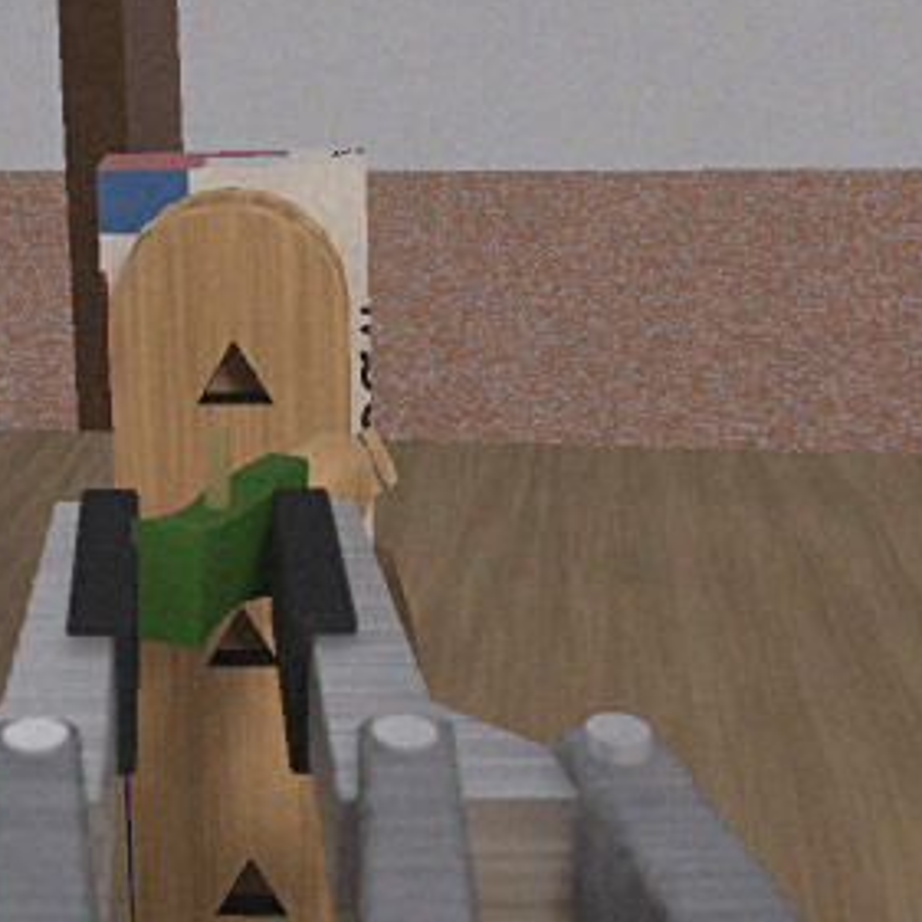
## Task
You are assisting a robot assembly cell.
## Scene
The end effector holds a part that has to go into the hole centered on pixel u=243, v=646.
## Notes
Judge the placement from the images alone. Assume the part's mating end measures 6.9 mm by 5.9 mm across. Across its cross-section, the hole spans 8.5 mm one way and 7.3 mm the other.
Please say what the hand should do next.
Swing the part's back end 21° right and 5° away from the camera, pivoting on its tip. Shift the part 0.0152 m left and 0.0256 m away from the camera. Then slide it straight in.
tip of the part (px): (379, 454)
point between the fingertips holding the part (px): (205, 555)
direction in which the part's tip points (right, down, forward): [0.45, -0.08, 0.89]
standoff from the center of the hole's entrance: 0.0020 m
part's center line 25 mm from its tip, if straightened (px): (384, 535)
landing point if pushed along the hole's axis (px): (378, 449)
